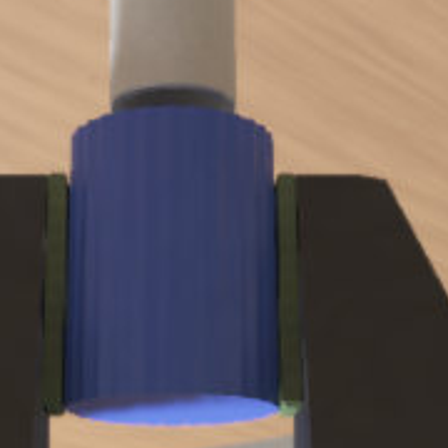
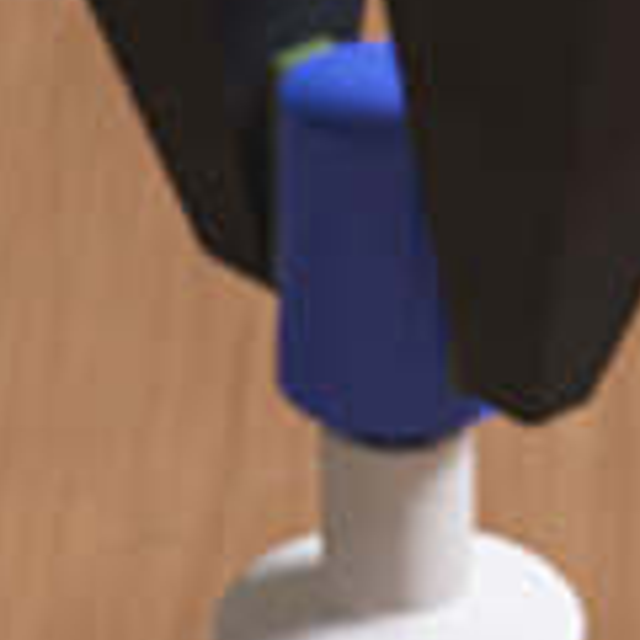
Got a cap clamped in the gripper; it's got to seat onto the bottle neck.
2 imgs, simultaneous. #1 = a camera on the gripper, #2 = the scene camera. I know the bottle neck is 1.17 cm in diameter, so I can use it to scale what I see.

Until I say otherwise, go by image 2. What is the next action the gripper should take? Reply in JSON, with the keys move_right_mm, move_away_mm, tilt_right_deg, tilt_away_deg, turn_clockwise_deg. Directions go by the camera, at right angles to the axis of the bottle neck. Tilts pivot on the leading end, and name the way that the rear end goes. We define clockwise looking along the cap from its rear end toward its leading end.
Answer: {"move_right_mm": -0.1, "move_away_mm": 0.0, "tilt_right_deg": -1, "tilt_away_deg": -1, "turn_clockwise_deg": 0}
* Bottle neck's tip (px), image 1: x=172, y=110
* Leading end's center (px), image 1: x=172, y=141
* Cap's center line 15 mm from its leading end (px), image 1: x=171, y=303
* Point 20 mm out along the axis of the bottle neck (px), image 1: x=172, y=322
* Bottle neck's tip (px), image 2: x=394, y=415
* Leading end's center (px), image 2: x=395, y=379
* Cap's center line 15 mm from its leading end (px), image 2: x=399, y=205
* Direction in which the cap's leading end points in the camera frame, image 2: [-0.03, 0.91, 0.42]
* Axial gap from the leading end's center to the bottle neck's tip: 3.1 mm
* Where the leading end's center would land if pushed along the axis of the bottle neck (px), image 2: x=395, y=415
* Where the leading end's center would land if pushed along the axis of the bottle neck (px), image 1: x=172, y=110
